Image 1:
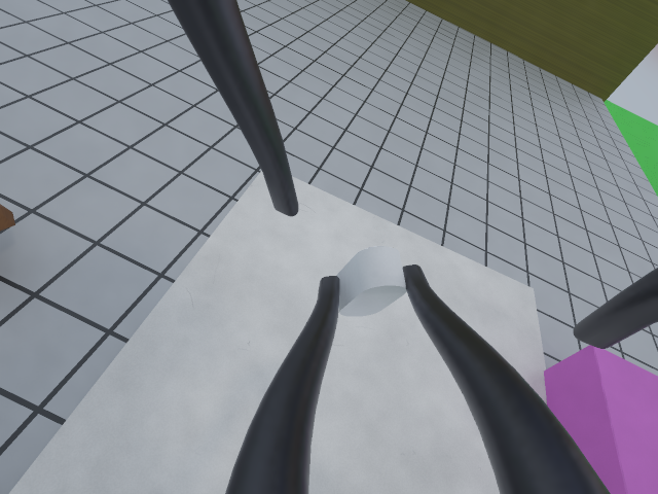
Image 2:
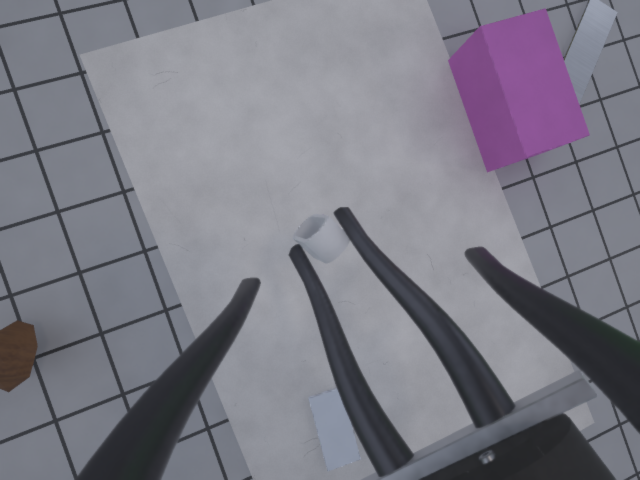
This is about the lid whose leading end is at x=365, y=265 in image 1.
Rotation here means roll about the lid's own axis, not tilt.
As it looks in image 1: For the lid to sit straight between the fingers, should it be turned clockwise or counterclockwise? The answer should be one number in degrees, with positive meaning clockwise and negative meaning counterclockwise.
-29
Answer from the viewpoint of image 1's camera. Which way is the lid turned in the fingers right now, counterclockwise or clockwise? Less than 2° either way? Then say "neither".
Clockwise
